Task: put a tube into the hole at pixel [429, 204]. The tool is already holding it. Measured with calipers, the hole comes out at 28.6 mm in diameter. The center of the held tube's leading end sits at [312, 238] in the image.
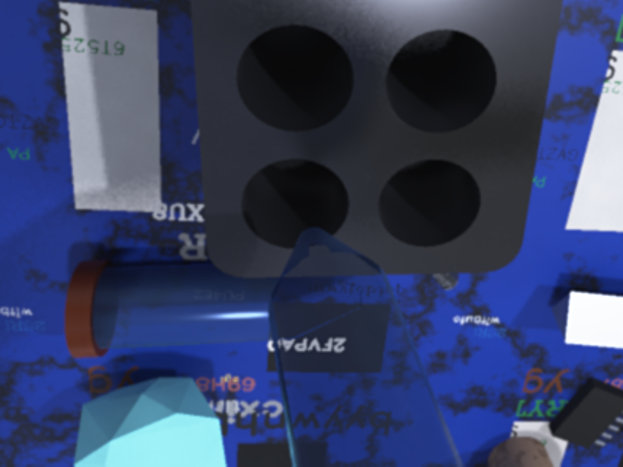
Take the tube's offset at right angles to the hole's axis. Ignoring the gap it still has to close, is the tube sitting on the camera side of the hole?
Yes
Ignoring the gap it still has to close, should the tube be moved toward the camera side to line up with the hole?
No
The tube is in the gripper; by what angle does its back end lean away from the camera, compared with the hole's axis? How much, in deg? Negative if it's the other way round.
+2
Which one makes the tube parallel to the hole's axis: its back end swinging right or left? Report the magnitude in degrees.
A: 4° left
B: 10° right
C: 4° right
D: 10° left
D
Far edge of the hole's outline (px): [433, 246]
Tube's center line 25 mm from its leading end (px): [331, 307]
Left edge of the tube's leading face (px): [298, 242]
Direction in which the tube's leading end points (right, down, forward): [-0.29, -0.43, 0.86]
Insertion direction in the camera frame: [-0.12, -0.43, 0.89]
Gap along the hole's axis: 21.1 mm
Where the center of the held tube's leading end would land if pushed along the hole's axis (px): [313, 191]
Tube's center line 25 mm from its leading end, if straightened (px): [311, 309]
